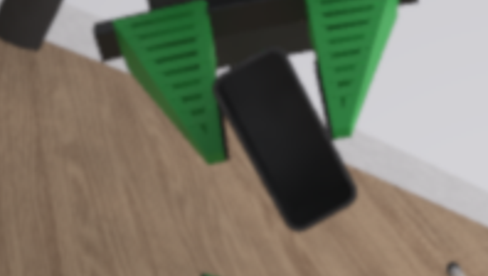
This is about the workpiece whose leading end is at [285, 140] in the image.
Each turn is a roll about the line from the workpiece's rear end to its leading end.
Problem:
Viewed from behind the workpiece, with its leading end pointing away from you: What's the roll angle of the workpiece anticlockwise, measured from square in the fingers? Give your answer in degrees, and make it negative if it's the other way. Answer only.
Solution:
-19
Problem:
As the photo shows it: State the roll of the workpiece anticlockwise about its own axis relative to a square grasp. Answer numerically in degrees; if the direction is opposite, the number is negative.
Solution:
19
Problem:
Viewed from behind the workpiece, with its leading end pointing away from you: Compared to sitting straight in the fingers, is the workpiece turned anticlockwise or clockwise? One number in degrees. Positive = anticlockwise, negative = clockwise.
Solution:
-19
